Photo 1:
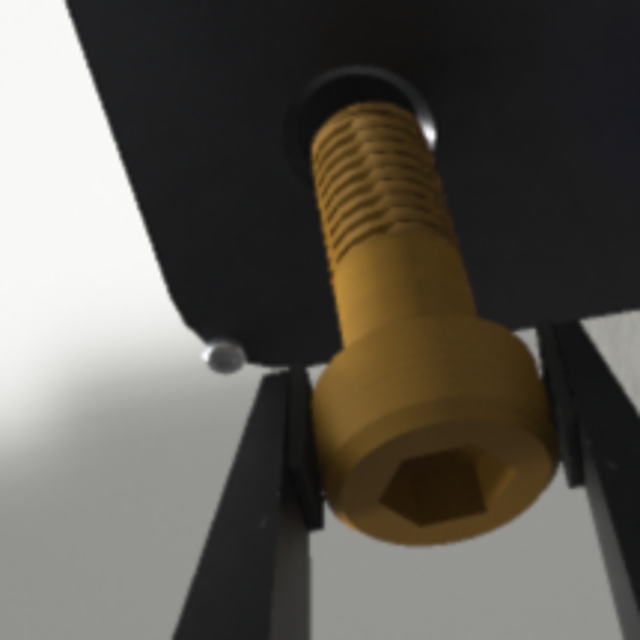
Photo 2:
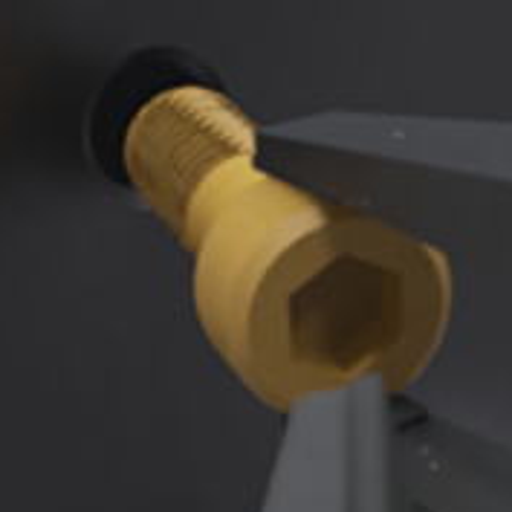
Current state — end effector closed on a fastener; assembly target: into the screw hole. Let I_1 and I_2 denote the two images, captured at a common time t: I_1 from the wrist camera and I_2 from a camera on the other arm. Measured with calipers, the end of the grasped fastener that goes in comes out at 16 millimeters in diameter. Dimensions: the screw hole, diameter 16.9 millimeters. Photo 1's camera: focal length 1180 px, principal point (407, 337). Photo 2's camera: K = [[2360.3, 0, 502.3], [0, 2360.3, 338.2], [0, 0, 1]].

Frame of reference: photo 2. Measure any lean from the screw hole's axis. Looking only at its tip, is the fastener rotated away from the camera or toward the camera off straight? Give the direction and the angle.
Away from the camera, 8°
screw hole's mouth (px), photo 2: (158, 128)
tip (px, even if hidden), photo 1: (369, 148)
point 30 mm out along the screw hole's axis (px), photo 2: (284, 181)
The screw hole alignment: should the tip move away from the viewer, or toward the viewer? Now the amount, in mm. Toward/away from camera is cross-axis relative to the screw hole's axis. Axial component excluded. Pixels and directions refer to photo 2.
1.4 mm toward
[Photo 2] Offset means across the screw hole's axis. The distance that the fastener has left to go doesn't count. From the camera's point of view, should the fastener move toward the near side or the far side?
Toward the near side.
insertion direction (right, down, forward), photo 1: [-0.06, -0.59, 0.81]
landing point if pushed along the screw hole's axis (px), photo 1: (368, 130)
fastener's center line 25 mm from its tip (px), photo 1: (399, 278)
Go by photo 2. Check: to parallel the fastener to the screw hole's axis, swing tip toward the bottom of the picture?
yes
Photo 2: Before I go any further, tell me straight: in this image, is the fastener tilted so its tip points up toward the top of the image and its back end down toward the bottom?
Yes
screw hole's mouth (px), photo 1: (358, 137)
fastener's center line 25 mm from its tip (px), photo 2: (251, 216)
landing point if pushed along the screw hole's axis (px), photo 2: (164, 138)
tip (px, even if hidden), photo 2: (185, 147)
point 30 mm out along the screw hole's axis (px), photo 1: (365, 253)
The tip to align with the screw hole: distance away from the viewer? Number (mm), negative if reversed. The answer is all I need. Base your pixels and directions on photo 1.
0.9
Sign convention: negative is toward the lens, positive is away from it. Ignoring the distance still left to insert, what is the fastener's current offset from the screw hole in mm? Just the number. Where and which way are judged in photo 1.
-0.9
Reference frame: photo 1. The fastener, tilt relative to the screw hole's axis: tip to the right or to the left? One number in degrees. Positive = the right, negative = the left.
-5
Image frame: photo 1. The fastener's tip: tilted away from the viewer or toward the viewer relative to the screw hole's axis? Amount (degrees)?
12° toward
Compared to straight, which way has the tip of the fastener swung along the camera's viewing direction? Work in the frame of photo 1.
Toward the camera
